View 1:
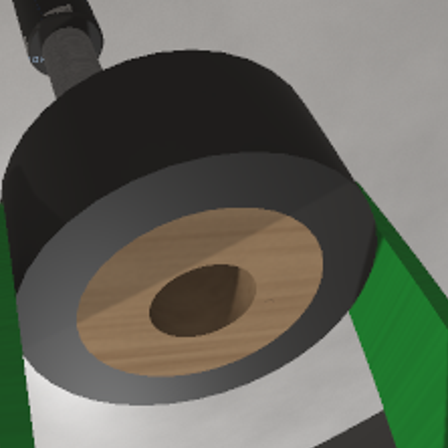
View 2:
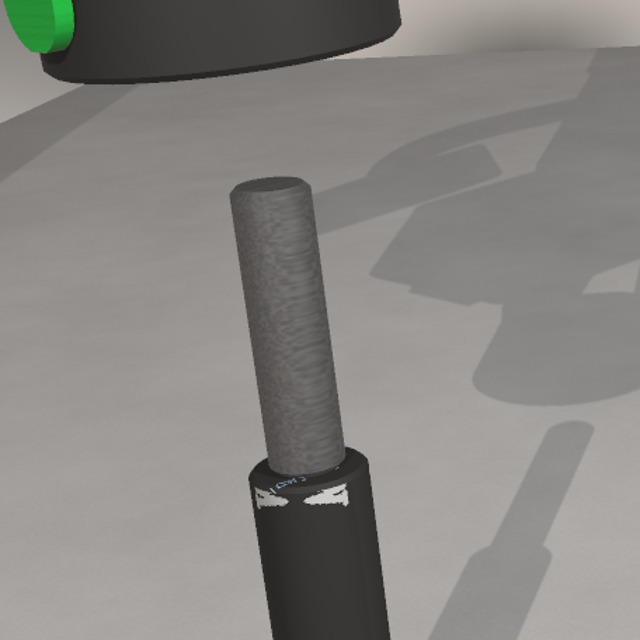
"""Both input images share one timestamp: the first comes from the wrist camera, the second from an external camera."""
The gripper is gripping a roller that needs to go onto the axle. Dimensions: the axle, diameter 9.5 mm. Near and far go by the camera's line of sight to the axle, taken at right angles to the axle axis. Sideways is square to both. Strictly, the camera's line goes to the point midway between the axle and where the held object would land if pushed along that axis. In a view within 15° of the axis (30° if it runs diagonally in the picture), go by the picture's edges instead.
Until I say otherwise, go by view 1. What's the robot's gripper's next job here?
Move the roller 6.1 mm to the left and 7.7 mm further from the camera. Then push it straight on.
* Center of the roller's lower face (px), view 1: (163, 189)
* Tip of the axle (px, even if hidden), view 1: (110, 171)
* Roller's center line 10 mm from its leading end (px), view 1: (183, 245)
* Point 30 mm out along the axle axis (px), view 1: (163, 331)
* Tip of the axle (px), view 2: (269, 184)
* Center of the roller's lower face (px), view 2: (227, 50)
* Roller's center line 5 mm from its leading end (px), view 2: (219, 7)
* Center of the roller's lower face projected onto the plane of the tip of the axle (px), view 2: (244, 170)
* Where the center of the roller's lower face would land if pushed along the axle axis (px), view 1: (134, 120)
